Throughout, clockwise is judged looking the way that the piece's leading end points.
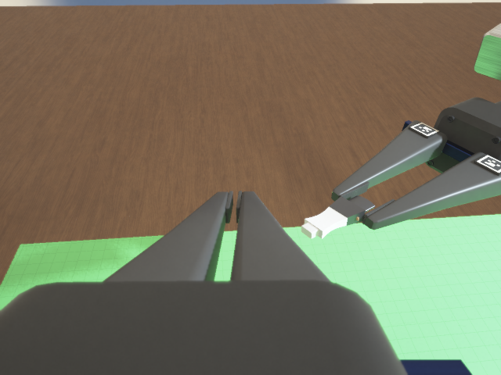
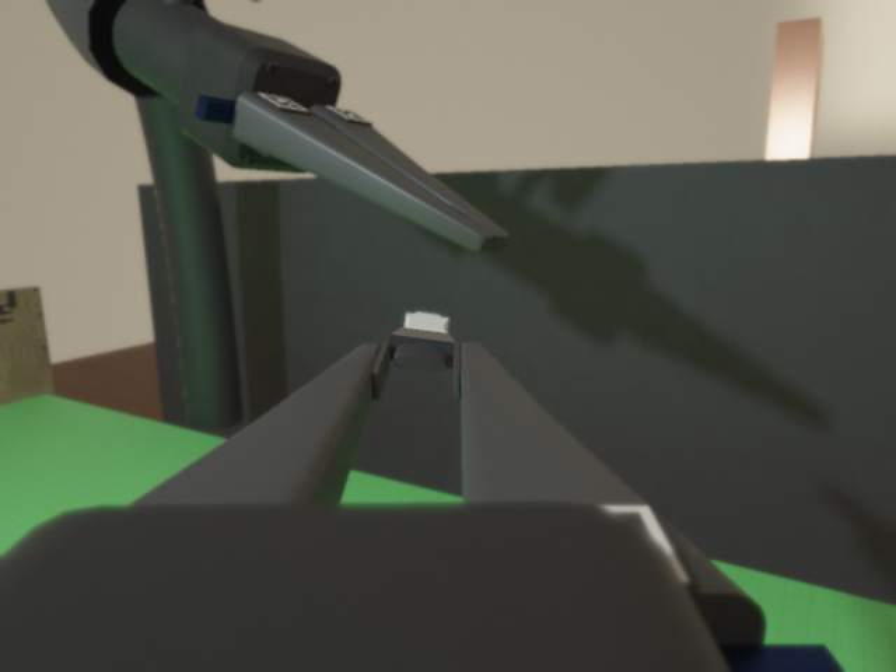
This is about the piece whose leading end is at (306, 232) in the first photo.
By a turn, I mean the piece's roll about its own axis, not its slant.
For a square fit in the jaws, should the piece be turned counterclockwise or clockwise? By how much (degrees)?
8° counterclockwise
